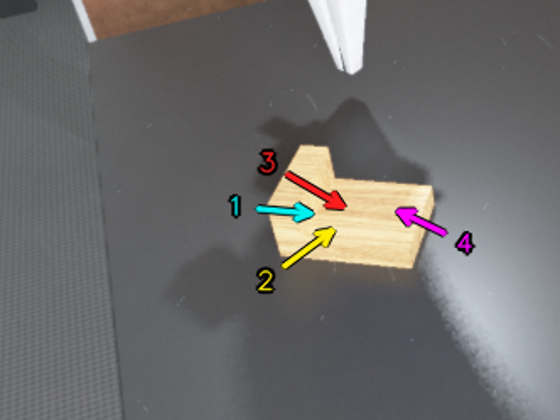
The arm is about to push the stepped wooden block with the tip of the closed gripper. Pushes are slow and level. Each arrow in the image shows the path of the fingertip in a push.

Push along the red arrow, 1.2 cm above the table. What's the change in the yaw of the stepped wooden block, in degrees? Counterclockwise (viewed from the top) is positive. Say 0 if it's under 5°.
-19
